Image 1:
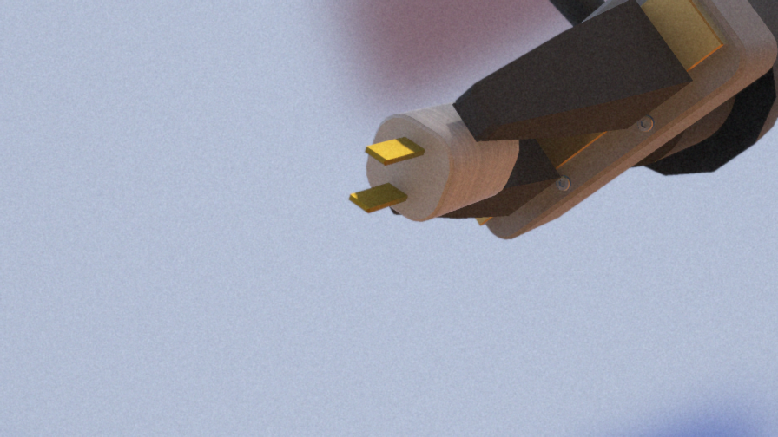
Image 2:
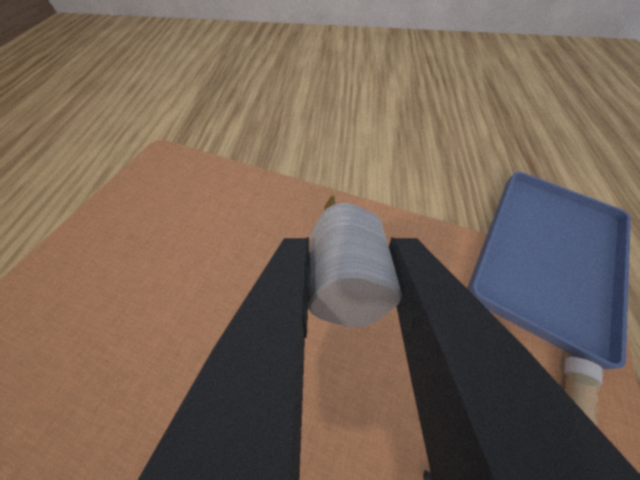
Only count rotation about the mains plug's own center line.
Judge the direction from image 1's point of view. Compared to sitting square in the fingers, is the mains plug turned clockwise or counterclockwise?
counterclockwise
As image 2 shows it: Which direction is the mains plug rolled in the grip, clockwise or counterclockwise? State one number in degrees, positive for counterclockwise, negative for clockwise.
-27
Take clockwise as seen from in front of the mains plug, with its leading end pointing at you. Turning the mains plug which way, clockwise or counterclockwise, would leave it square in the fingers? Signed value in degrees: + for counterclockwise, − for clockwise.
-27
